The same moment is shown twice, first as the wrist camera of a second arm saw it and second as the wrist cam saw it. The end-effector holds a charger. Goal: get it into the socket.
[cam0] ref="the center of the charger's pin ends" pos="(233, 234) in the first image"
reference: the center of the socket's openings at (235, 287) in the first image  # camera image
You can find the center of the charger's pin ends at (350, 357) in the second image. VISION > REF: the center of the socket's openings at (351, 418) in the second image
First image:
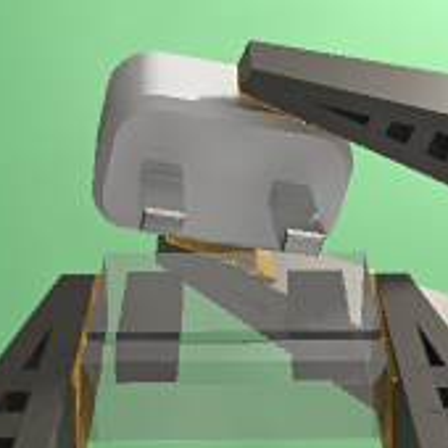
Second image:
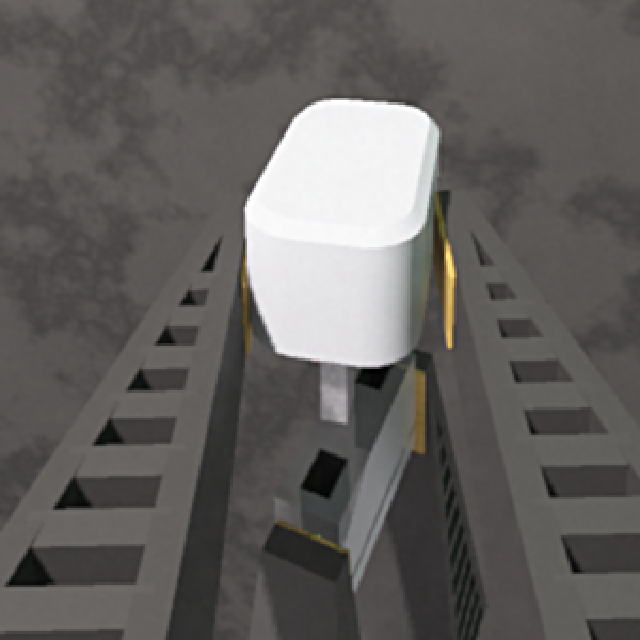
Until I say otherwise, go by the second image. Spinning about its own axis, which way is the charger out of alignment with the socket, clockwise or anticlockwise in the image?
It's out anticlockwise.
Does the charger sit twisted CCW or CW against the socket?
It sits twisted 13° CCW.
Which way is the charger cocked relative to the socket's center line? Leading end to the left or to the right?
Left
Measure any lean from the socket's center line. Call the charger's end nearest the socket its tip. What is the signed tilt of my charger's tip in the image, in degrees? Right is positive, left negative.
-2°
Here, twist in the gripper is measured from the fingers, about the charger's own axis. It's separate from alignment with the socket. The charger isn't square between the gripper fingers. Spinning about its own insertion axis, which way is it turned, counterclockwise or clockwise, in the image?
clockwise
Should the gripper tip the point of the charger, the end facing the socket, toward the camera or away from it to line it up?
Away from it
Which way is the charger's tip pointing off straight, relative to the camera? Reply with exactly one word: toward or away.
toward
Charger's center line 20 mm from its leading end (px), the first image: (223, 169)
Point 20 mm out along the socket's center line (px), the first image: (235, 210)
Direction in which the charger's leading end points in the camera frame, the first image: [0.12, 0.31, -0.95]
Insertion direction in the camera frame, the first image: [0.03, 0.30, -0.95]
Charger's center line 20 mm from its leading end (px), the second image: (351, 253)
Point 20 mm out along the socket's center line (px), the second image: (348, 327)
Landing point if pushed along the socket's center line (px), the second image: (352, 417)
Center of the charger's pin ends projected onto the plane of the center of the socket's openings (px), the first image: (233, 287)
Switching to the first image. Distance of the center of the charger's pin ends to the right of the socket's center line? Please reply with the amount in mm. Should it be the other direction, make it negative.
-0.3
